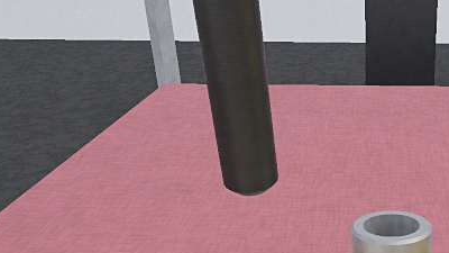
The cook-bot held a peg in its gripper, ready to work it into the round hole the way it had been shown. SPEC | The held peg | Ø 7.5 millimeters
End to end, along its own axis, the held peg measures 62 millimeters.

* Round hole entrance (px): (391, 225)
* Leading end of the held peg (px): (252, 186)
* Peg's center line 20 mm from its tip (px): (232, 45)
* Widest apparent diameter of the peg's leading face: 38 px
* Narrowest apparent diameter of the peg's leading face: 19 px
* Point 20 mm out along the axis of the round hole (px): (391, 77)
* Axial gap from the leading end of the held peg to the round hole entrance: 4.3 mm
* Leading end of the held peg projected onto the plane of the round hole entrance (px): (254, 215)
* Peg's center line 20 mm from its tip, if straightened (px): (238, 38)

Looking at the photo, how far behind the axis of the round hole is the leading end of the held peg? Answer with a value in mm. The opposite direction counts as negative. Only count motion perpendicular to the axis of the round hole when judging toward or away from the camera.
6.0

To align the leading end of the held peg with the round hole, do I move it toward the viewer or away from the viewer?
Toward

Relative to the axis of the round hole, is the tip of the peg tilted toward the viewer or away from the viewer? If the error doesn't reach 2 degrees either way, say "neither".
Away

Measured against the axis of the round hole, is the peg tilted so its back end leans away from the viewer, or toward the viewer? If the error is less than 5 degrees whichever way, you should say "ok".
Toward
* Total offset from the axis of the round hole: 19.8 mm
